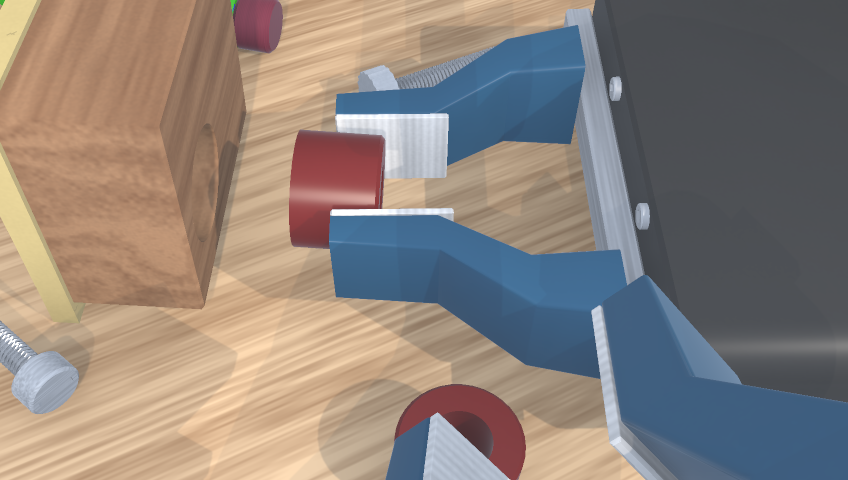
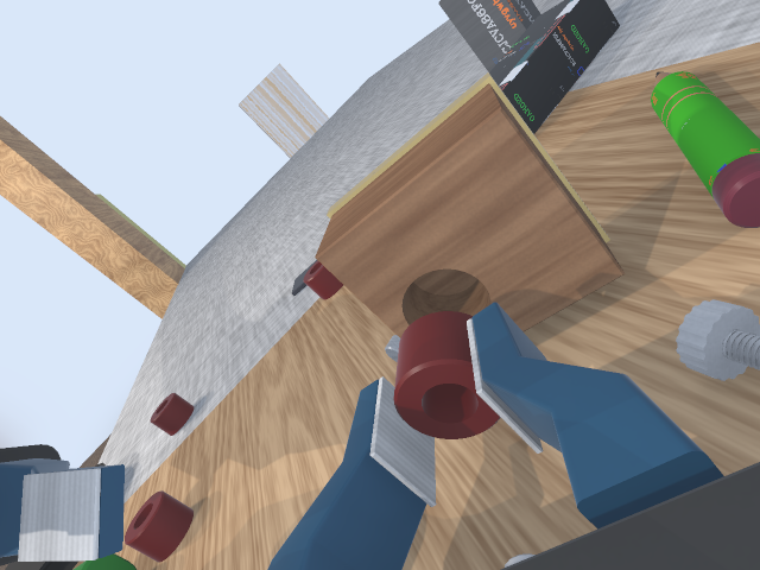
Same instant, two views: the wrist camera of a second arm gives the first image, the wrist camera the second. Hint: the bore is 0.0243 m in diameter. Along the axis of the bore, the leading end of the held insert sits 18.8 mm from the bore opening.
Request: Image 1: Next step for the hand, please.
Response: It's lined up and straight, so push it straight in.
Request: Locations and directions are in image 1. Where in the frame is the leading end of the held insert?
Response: (297, 188)
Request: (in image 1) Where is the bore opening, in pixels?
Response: (205, 182)
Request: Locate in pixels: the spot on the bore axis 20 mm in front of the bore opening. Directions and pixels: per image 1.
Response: (303, 188)
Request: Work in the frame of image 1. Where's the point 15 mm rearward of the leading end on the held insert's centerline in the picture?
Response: (370, 193)
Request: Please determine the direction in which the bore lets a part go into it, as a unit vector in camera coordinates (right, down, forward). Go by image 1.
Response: [-1.00, -0.06, -0.03]
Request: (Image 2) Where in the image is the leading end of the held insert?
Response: (448, 351)
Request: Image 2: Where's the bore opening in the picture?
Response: (446, 307)
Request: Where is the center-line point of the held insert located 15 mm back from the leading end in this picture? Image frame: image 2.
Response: (449, 396)
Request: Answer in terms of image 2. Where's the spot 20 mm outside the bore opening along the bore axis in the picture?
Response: (448, 354)
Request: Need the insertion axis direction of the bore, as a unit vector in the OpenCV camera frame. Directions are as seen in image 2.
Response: [0.09, -0.54, 0.84]
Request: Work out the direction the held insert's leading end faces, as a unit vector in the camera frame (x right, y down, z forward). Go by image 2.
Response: [0.10, -0.54, 0.83]
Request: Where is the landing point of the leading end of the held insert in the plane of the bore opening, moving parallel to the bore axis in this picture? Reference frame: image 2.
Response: (446, 307)
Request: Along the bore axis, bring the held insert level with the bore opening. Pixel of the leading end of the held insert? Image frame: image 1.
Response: (205, 182)
